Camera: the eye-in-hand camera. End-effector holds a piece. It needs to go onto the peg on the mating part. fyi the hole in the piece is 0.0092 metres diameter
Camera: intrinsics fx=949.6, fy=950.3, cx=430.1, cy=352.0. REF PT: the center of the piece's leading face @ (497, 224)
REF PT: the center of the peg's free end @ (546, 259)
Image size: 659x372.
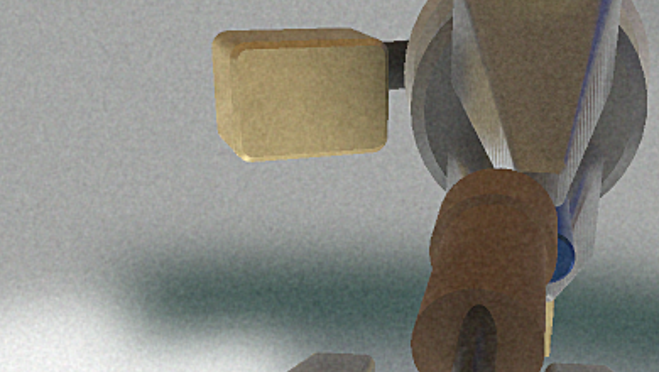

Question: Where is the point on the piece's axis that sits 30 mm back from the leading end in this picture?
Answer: (481, 323)
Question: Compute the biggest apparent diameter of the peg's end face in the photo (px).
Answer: 50 px
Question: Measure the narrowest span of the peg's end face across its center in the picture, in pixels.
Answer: 45 px
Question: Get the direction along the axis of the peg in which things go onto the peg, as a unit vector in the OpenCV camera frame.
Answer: [0.08, -0.48, 0.87]
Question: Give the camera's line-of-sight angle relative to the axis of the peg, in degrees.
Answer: 23°
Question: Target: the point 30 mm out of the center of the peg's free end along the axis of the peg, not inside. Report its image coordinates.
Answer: (552, 356)
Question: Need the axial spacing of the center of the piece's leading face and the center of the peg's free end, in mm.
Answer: 1.4 mm
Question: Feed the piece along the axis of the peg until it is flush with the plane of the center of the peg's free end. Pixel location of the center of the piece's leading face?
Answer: (497, 221)
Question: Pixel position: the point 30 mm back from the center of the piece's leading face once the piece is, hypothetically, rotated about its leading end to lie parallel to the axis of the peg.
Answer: (492, 317)
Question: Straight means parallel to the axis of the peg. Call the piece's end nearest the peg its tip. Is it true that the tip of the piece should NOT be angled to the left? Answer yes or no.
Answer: no
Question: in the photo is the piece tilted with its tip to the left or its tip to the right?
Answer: right
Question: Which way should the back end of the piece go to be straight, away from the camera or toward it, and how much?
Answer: Toward the camera, 2 degrees.
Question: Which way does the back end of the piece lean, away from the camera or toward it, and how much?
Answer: Away from the camera, 2 degrees.
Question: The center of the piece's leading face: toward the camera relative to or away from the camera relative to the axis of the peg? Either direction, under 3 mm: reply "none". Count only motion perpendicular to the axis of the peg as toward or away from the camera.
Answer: toward
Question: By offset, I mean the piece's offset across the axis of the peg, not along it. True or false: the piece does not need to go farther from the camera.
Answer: False
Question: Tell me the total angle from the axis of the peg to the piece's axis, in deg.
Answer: 3°
